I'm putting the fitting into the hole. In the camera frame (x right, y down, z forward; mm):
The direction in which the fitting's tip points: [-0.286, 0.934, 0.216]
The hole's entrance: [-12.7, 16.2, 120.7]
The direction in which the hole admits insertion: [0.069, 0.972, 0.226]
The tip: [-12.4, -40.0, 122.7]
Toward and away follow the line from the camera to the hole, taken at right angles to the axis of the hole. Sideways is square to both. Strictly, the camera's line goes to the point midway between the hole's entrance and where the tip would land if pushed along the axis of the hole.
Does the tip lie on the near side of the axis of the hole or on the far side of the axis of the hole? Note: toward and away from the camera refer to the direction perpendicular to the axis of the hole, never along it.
far side

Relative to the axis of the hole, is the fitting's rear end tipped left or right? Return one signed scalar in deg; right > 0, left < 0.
20.4

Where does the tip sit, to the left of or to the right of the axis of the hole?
right
